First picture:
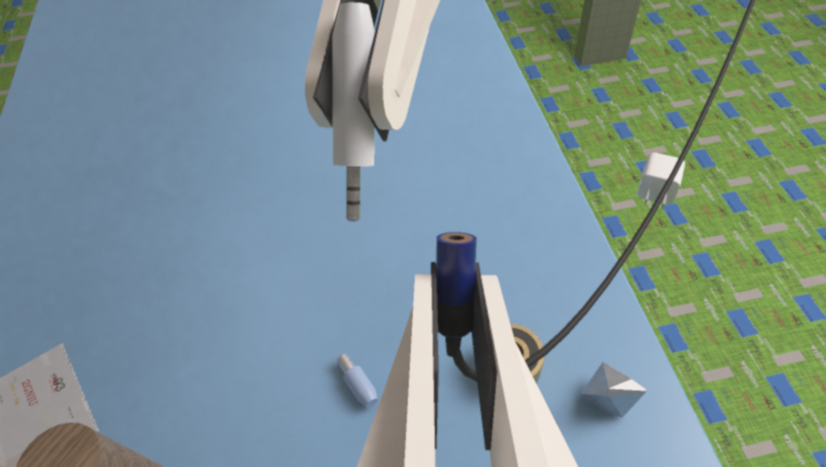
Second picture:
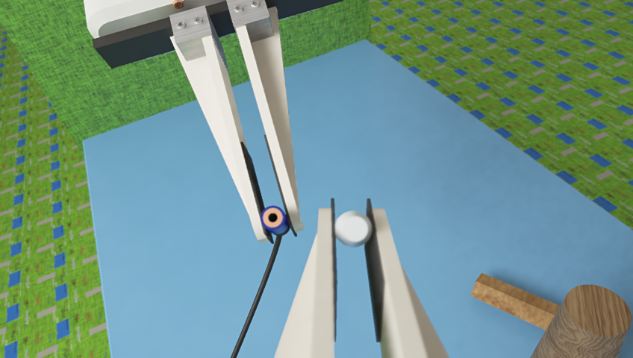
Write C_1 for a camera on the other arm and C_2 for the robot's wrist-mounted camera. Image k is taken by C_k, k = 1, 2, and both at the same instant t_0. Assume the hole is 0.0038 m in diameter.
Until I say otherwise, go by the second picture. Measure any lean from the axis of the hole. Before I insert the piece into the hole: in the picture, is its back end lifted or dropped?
Dropped

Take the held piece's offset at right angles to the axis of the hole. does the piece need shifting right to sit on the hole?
no

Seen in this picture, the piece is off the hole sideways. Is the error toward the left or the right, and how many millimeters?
Toward the right, 28 mm

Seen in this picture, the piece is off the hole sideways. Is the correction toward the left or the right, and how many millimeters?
Toward the left, 28 mm

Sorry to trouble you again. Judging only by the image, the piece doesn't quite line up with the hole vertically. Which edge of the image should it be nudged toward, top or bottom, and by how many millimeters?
Top, 4 mm

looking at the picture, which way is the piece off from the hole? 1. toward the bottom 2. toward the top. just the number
1
